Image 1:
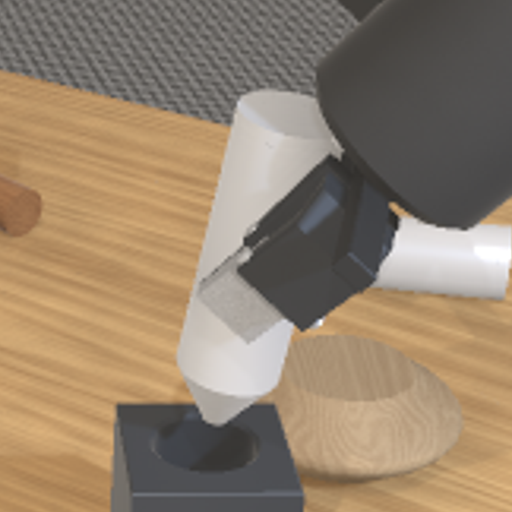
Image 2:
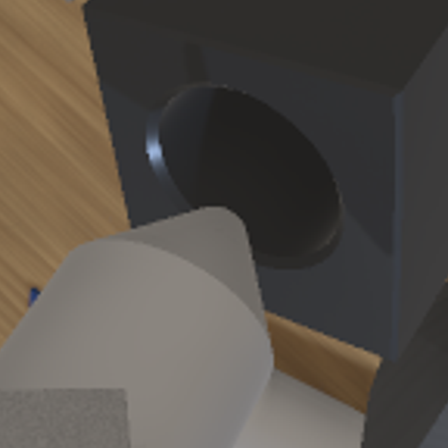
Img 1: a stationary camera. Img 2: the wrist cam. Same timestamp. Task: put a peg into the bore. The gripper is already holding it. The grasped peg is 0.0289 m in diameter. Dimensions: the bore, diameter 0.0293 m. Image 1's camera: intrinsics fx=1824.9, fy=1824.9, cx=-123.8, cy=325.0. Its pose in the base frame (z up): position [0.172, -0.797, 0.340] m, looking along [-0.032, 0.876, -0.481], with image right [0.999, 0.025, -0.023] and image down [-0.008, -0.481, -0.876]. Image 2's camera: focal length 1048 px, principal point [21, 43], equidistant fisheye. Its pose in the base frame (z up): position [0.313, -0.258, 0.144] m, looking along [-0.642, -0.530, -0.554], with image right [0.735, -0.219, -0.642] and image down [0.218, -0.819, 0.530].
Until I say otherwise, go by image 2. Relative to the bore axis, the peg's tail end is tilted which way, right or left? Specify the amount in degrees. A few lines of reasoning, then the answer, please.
Leading end at [222, 224]
20 mm back along its center line: [153, 340]
If it were straight, that would be at [132, 328]
The difference has a component of 23.4 px right
At about 8.26 px/mm, that's 23.4 / 8.26 = 2.8 mm
Its tail end leans asin(2.8 / 20) = 8° that way, so its leading end points left
So: right, 8°
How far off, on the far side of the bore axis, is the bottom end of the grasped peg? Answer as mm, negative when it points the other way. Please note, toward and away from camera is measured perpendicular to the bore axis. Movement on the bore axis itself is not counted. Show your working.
Image 2: leading end at [222, 224], bore at [241, 181]
Image 1: leading end at [214, 418], bore at [204, 441]
Let g be the gap along the axis, d the offset away from image 2's camera, and s the offset to the right in image 2
s ≈ 1.9 mm
In image 2 it looks 5.8 mm out along the axis: 0.8 g + 0.6 d = 5.8
In image 1 it looks 6.9 mm out along the axis: 0.85 g - 0.49 d - 0.21 s = 6.9
Solving: g = 8.0 mm, d = -1.0 mm
So: -1.0
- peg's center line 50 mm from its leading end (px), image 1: [253, 266]
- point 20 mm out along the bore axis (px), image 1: [209, 381]
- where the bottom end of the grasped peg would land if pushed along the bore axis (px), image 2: [254, 186]
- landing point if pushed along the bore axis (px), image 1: [212, 442]
